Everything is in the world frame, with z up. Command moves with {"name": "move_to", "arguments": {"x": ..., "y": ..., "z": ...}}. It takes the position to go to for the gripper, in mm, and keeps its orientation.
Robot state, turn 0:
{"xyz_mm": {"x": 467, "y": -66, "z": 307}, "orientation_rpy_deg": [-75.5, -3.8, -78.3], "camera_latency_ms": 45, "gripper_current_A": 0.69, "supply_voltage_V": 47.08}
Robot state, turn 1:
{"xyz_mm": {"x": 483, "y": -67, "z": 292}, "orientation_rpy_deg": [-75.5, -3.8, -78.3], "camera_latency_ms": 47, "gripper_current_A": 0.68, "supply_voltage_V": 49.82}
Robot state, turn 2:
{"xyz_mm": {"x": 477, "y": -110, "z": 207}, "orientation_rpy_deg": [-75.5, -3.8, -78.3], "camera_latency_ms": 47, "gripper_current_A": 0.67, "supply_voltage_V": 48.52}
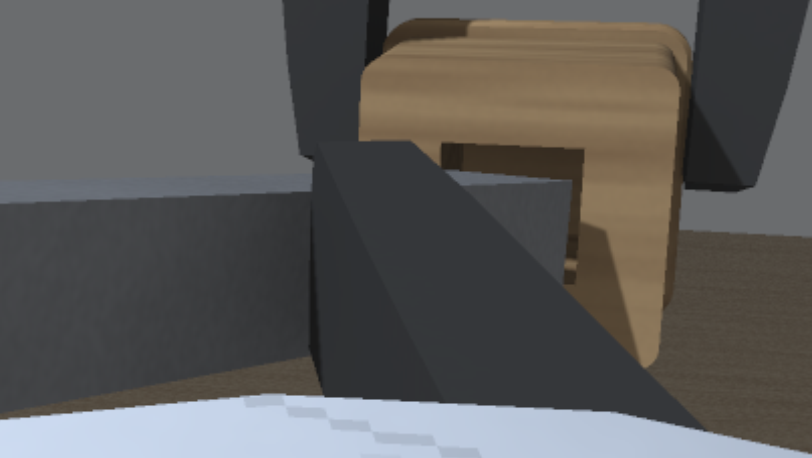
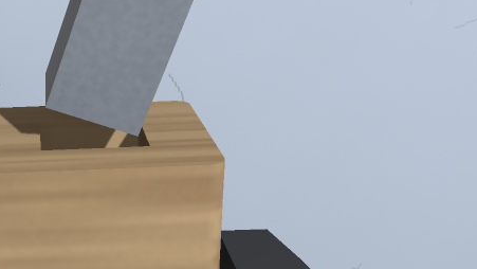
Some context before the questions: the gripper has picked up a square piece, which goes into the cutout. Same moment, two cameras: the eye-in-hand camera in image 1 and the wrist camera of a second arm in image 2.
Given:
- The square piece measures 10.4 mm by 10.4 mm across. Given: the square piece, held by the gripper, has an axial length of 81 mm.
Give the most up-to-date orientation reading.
[-75.5, -3.8, -78.3]
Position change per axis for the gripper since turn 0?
{"x": 10, "y": -44, "z": -100}
